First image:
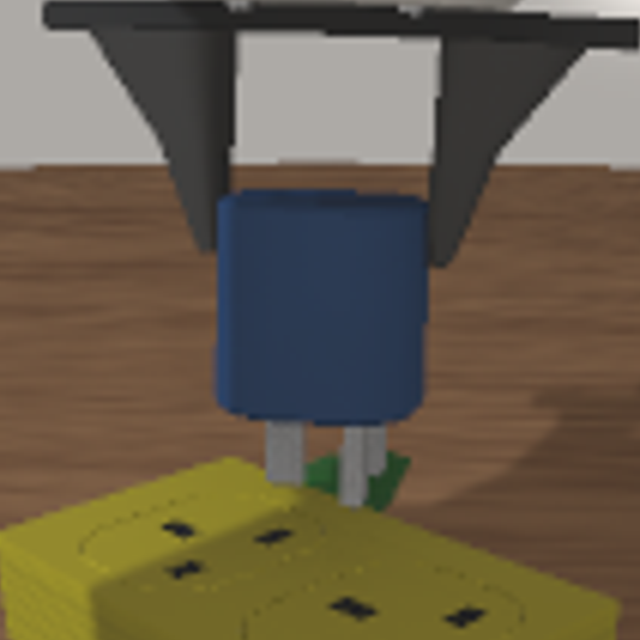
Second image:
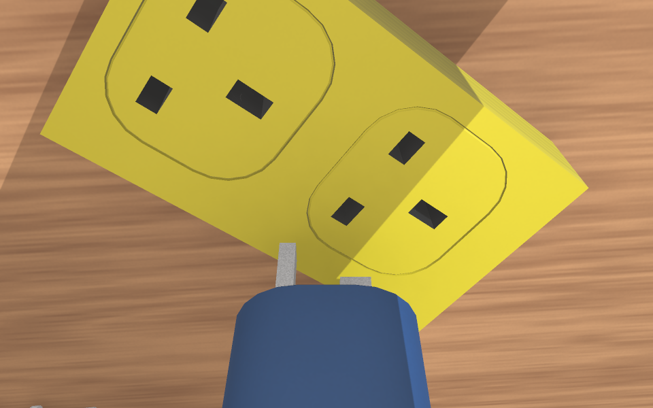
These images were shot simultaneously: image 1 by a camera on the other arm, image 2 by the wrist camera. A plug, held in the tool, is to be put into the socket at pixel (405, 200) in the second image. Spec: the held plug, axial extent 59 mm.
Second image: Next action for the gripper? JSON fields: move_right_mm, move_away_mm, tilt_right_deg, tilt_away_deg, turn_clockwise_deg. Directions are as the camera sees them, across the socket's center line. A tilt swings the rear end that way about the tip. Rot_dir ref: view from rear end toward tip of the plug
{"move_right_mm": 23.0, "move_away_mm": -19.0, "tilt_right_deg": 3, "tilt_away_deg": -4, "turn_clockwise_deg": 37}
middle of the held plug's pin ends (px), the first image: (319, 484)
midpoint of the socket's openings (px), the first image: (201, 539)
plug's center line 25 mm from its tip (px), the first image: (321, 366)
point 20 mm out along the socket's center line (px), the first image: (194, 442)
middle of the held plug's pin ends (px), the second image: (326, 280)
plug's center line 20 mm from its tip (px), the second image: (326, 343)
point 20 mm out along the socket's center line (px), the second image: (420, 252)
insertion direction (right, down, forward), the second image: [-0.04, -0.57, 0.82]
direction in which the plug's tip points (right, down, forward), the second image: [0.00, -0.63, 0.78]
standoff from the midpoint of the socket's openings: 0.0038 m
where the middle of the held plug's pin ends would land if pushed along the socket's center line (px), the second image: (325, 271)
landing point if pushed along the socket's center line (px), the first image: (320, 501)
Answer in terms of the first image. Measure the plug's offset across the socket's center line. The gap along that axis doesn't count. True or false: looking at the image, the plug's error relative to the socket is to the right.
True
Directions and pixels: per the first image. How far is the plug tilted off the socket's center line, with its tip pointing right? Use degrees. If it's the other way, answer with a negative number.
-3
